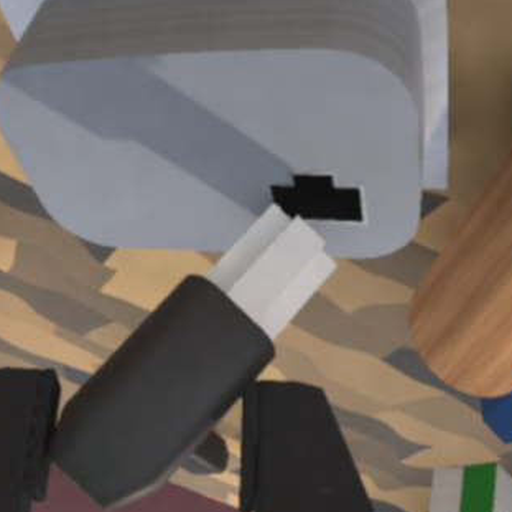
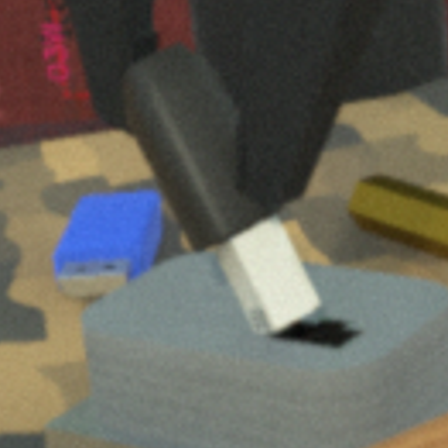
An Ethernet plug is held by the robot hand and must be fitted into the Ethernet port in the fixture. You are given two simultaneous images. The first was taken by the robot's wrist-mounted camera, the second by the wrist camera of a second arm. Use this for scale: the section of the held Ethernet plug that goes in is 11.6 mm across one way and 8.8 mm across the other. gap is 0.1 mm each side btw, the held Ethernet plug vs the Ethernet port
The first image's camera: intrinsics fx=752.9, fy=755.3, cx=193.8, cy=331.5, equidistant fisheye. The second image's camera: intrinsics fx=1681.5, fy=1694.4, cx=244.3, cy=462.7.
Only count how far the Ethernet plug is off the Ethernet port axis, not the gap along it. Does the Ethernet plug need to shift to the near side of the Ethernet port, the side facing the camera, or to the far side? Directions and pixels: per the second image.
far
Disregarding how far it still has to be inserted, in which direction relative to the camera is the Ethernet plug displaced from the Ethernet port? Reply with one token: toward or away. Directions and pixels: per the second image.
toward
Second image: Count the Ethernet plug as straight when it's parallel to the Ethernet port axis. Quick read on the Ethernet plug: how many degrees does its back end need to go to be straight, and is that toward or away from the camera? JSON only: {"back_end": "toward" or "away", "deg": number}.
{"back_end": "toward", "deg": 17.8}
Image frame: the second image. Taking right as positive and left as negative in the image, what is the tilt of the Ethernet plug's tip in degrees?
22.0°
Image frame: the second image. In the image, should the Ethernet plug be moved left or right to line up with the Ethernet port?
Right
